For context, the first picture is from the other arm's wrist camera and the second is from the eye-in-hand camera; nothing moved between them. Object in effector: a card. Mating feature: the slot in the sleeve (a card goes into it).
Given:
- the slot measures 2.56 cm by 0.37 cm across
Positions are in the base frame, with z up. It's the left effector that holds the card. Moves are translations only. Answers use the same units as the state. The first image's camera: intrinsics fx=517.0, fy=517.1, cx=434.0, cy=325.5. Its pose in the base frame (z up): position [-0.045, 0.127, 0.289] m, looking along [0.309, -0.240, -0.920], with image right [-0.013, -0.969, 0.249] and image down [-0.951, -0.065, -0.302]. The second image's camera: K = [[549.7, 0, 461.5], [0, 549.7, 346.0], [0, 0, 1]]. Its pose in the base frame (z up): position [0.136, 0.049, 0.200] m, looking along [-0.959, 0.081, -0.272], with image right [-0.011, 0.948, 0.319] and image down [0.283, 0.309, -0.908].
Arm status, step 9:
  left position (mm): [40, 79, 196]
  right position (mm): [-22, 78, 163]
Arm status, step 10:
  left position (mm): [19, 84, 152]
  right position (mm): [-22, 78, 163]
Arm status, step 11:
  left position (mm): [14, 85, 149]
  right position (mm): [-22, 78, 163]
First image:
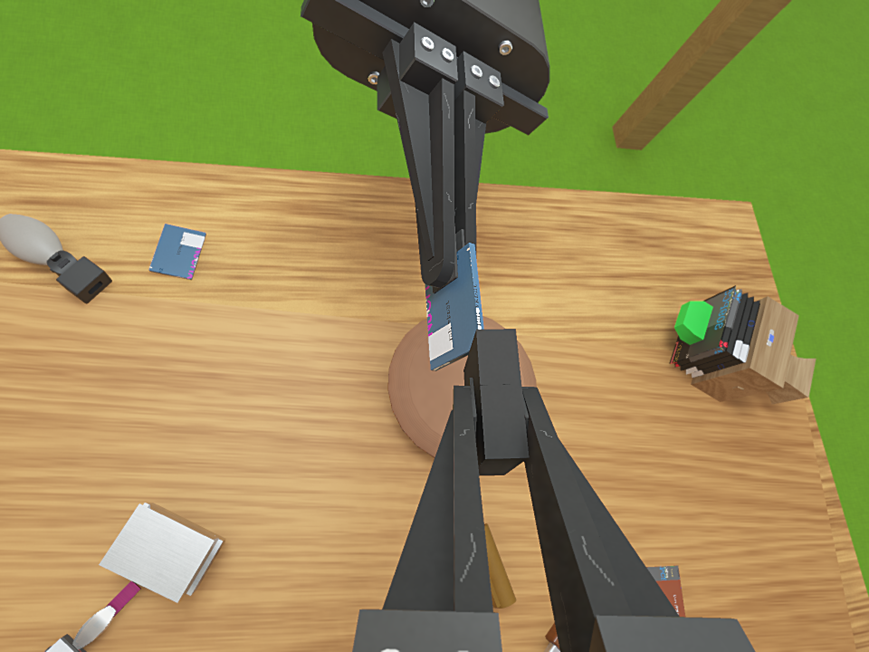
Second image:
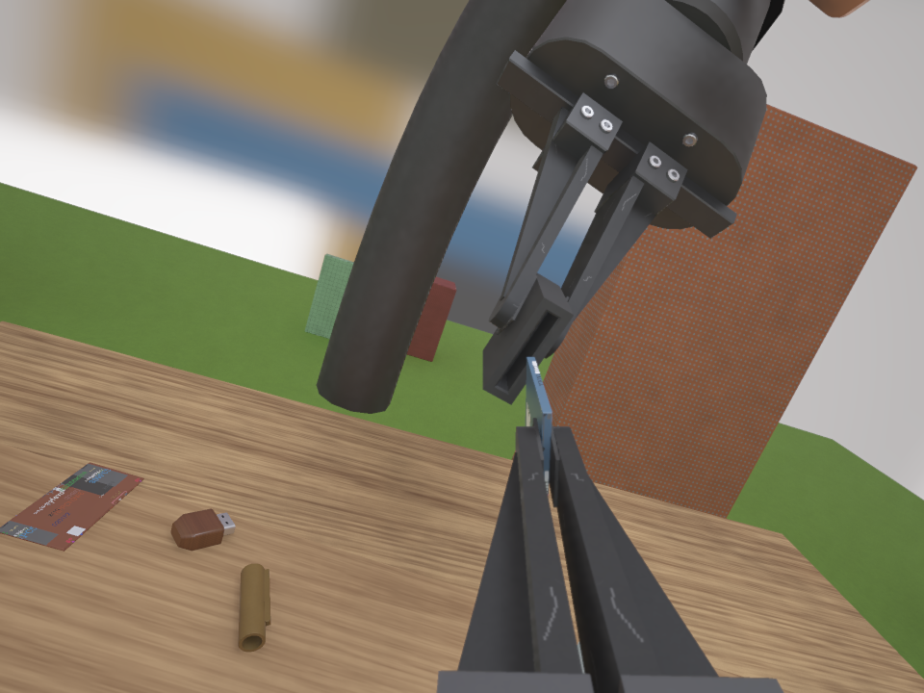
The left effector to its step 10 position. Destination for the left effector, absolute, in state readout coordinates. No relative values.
[19, 84, 152]
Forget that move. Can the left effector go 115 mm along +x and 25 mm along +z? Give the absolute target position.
[129, 85, 174]
